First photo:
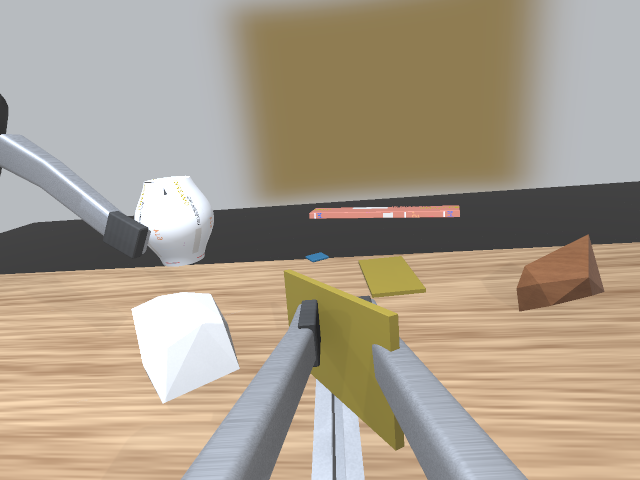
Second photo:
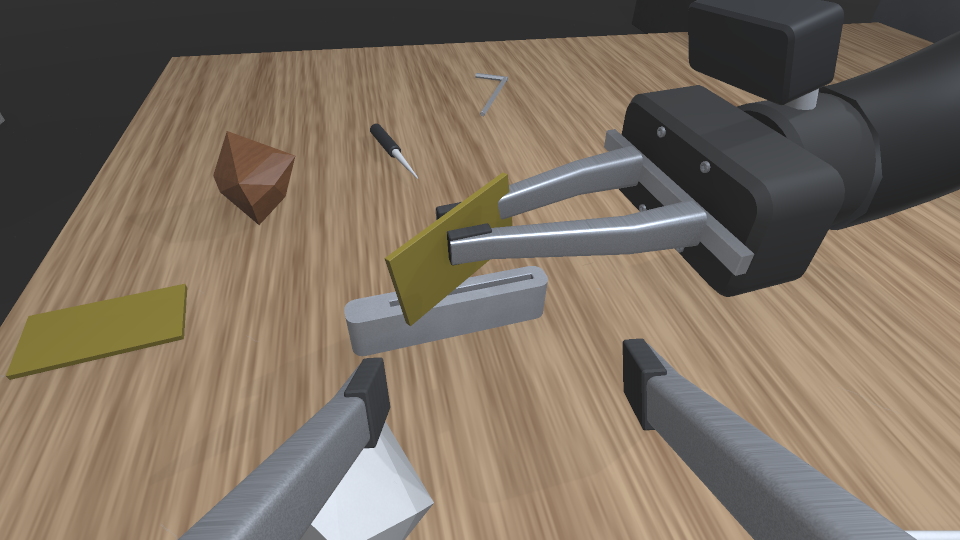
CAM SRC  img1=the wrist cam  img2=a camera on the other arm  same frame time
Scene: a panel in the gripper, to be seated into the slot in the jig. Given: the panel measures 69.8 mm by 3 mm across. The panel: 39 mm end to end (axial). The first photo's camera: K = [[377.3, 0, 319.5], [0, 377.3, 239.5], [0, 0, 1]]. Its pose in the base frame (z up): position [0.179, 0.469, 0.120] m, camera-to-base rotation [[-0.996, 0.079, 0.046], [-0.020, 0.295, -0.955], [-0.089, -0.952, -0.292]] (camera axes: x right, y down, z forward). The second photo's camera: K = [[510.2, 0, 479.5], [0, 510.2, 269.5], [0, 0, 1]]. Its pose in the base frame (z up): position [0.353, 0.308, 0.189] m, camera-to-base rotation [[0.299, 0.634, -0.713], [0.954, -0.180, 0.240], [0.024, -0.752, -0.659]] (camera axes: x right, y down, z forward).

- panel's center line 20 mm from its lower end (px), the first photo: (331, 338)
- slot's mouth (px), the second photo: (463, 289)
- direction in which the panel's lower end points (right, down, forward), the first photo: [0.08, 0.99, 0.15]
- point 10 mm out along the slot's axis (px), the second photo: (463, 273)
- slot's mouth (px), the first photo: (336, 407)
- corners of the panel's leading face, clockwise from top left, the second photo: (406, 323), (509, 237), (514, 239), (410, 326)
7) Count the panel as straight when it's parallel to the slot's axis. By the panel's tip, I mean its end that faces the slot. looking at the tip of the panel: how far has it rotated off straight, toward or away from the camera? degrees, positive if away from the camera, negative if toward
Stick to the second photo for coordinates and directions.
+2°
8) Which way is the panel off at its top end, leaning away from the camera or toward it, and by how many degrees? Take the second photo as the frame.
Toward the camera, 2°
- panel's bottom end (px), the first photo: (335, 391)
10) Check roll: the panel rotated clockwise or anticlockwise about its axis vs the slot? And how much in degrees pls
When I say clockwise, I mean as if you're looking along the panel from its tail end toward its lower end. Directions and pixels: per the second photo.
30° anticlockwise
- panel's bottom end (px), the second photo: (463, 278)
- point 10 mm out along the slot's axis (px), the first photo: (334, 384)
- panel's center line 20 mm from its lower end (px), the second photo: (457, 246)
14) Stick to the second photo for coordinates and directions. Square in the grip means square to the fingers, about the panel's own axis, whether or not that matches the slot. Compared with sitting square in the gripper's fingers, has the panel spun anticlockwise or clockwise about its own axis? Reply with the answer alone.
anticlockwise
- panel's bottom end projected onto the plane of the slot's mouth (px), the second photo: (463, 289)
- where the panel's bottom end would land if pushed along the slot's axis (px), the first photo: (336, 407)
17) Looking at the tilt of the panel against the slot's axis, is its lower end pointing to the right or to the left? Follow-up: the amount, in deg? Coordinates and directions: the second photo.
8° right
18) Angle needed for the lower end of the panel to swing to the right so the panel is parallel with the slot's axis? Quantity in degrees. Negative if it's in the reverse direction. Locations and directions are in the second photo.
-8
